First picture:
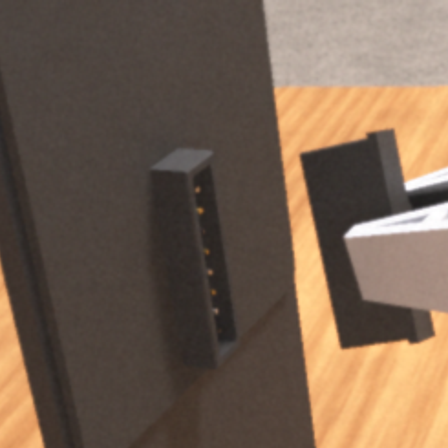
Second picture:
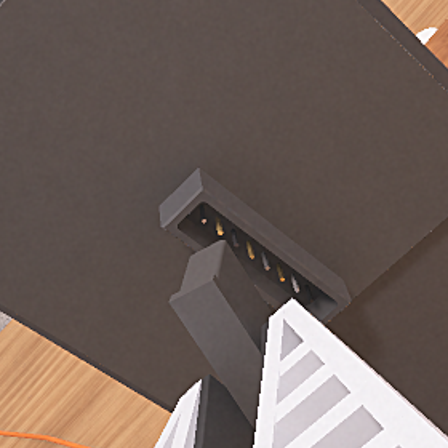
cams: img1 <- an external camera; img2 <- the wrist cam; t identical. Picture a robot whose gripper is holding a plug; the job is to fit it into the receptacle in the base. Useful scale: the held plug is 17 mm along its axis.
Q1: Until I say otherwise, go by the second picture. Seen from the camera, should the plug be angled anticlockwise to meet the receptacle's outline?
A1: Yes

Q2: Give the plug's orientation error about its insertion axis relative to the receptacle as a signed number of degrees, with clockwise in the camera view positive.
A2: 15°

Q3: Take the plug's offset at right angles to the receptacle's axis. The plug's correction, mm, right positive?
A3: 2.4 mm

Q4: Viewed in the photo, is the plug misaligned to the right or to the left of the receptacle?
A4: Left

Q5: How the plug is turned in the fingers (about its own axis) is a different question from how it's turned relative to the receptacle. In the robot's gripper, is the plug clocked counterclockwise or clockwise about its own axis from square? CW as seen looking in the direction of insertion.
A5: Clockwise

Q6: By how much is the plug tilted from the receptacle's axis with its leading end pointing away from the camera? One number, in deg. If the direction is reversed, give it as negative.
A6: 12

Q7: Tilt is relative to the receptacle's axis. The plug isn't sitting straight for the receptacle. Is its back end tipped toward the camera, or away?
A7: Toward

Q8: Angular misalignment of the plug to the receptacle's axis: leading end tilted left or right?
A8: Right

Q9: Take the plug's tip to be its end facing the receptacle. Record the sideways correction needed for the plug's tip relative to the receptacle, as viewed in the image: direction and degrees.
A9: Left, 9°

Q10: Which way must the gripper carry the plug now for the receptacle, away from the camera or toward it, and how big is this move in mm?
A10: Away from the camera, 3.9 mm.
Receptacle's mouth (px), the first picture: [215, 262]
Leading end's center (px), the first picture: [327, 250]
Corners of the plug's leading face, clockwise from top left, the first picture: [297, 153], [316, 150], [356, 343], [339, 350]
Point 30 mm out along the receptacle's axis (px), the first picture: [358, 276]
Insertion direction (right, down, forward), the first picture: [-0.92, -0.14, 0.35]
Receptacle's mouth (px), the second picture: [261, 267]
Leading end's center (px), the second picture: [264, 337]
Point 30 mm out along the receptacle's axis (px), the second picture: [289, 375]
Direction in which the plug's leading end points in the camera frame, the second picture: [0.05, -0.33, 0.94]
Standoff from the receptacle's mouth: 24.2 mm
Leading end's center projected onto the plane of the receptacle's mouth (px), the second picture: [244, 253]
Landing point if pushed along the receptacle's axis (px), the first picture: [212, 240]
